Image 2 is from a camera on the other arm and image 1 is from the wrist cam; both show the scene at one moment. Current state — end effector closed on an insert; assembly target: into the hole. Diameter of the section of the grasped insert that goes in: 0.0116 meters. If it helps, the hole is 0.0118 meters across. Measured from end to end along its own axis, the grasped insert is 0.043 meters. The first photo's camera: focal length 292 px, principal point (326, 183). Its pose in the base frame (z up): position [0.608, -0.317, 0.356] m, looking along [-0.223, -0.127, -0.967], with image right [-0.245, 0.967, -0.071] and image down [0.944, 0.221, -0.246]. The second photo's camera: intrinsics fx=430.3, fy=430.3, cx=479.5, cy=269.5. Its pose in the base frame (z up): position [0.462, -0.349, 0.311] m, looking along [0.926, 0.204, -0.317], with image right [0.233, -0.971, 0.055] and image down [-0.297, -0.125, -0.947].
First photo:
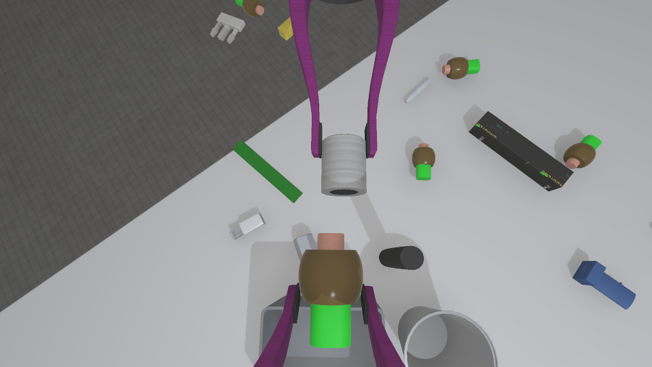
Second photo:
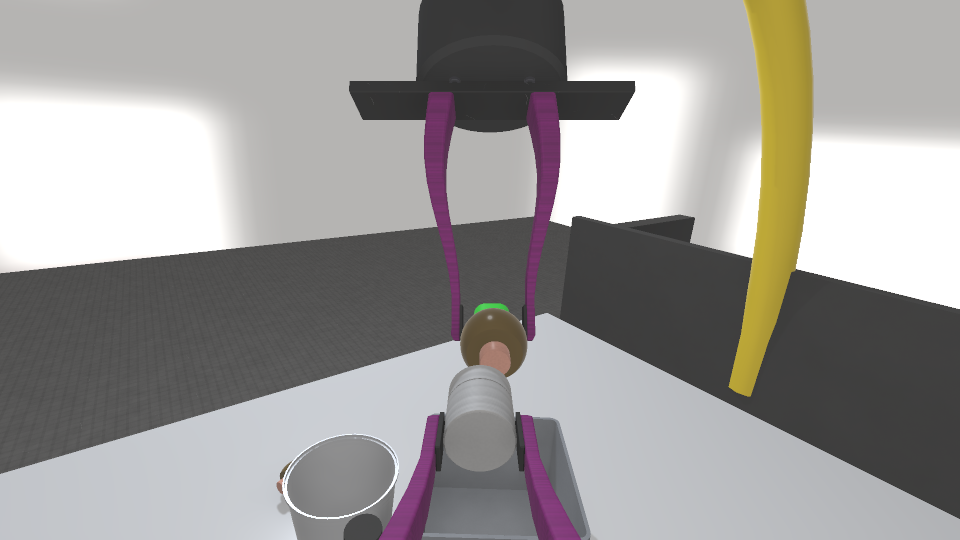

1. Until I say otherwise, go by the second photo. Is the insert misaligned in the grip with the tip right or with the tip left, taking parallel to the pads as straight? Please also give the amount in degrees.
0°
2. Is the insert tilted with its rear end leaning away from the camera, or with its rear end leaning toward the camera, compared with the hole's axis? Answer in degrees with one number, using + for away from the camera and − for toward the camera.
+1
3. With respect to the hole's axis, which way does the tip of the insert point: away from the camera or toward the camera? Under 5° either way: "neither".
neither
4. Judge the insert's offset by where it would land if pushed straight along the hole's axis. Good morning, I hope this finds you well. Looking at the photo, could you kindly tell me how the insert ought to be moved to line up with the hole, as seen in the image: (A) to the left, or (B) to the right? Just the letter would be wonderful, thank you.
A
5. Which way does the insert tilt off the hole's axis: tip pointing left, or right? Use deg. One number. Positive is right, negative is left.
0
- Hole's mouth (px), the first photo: (343, 192)
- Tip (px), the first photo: (330, 233)
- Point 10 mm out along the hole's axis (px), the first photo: (343, 214)
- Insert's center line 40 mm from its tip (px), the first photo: (330, 333)
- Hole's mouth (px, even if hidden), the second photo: (479, 392)
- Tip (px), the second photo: (495, 363)
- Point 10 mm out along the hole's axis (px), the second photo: (479, 376)
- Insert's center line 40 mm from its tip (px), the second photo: (491, 320)
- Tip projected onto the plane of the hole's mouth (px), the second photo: (497, 392)
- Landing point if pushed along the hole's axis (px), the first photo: (331, 192)
